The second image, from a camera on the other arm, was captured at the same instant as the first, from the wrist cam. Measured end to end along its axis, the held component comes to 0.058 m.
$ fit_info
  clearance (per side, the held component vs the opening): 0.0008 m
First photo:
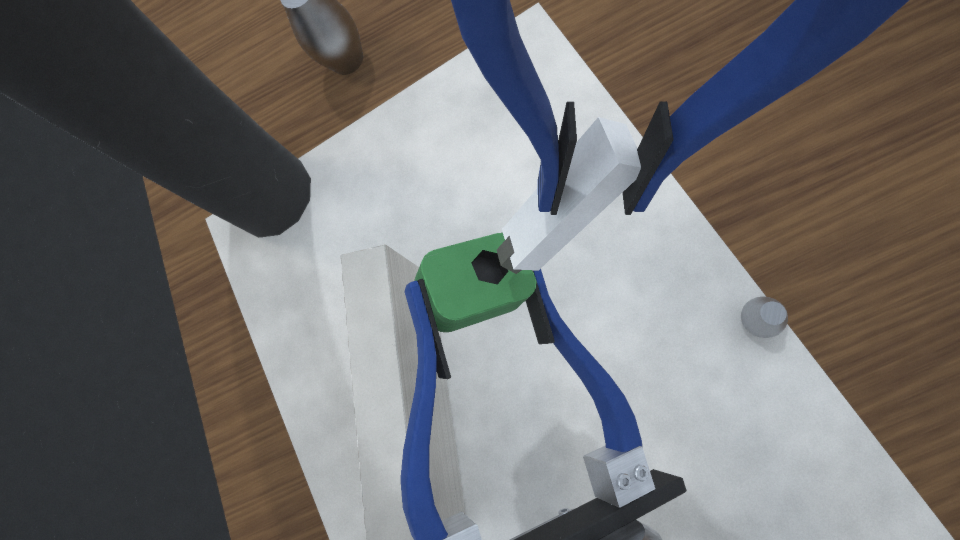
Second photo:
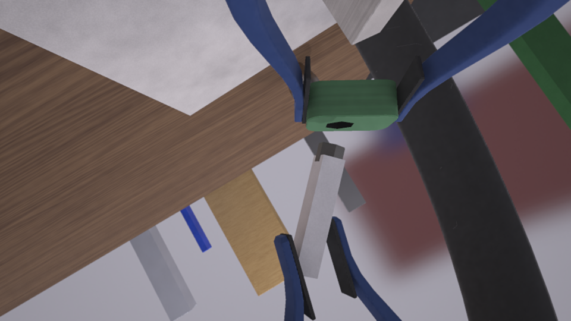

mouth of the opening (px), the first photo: x=490, y=267
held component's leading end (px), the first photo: x=511, y=258
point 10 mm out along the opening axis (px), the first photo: x=498, y=255
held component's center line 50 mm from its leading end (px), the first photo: x=603, y=163
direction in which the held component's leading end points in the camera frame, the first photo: [-0.45, 0.50, 0.74]
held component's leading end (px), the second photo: x=332, y=145
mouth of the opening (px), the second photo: x=339, y=125
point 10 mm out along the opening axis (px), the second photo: x=340, y=146
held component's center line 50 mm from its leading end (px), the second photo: x=306, y=252
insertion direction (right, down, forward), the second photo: [-0.01, -0.99, 0.14]
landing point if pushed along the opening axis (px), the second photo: x=331, y=124
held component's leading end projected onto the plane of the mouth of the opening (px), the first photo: x=502, y=269
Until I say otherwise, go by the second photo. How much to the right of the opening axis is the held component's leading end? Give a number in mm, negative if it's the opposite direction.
-3.7
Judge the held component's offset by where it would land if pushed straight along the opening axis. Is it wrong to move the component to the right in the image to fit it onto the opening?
No
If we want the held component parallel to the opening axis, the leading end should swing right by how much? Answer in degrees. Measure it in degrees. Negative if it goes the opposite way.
-15
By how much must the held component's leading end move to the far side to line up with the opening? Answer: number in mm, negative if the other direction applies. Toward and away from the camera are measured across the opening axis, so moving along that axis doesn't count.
3.0
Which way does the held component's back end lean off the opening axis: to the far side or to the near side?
far side
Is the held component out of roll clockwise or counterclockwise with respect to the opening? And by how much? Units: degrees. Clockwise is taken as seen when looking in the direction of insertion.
clockwise, 12 deg
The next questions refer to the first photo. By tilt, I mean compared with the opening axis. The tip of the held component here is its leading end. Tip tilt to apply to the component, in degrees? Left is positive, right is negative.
-12°
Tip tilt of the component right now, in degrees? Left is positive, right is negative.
+12°
